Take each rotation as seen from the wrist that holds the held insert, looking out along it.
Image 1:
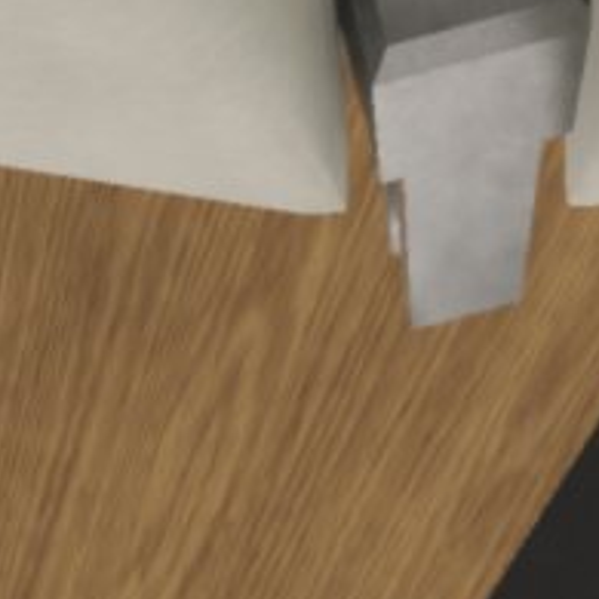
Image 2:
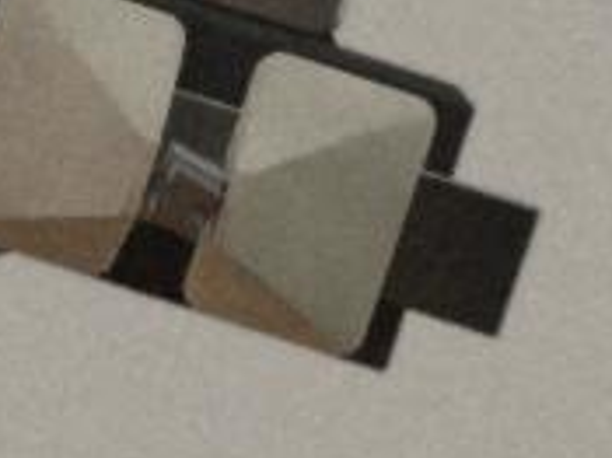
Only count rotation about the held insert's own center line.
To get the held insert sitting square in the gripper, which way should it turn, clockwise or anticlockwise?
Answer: clockwise
